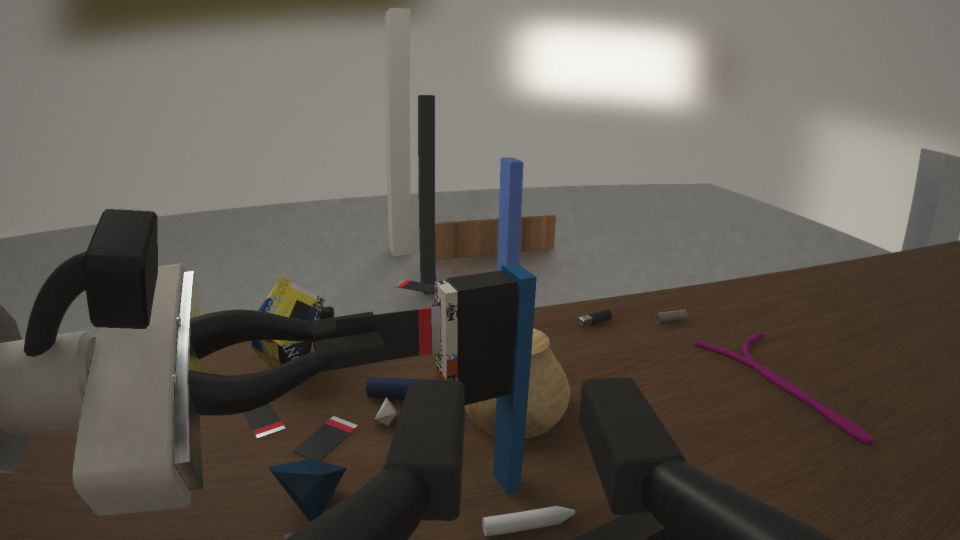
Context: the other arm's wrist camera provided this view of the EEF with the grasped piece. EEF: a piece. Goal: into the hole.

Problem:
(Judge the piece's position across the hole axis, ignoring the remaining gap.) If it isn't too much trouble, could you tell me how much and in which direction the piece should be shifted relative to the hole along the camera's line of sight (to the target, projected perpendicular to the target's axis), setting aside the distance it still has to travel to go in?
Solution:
9 mm away from the camera

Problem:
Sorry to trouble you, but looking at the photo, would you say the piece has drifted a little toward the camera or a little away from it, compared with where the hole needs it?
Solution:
toward

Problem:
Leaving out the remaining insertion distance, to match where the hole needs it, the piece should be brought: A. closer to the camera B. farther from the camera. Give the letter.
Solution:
B

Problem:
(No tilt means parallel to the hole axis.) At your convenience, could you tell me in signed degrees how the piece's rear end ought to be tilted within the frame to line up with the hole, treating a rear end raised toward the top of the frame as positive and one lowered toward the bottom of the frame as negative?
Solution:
-2°

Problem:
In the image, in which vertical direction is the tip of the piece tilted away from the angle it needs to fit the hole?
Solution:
Down

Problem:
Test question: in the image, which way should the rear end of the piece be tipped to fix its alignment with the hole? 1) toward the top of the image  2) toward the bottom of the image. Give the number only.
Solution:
2

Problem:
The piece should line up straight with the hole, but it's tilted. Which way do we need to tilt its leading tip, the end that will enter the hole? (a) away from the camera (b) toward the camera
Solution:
a

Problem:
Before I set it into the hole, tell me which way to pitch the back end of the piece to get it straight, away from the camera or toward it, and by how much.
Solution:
Toward the camera by 2°

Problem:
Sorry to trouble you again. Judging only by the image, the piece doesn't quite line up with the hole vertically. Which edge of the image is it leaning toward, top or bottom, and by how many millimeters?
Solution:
Bottom, 4 mm

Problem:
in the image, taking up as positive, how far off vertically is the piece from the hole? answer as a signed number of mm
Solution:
-4 mm
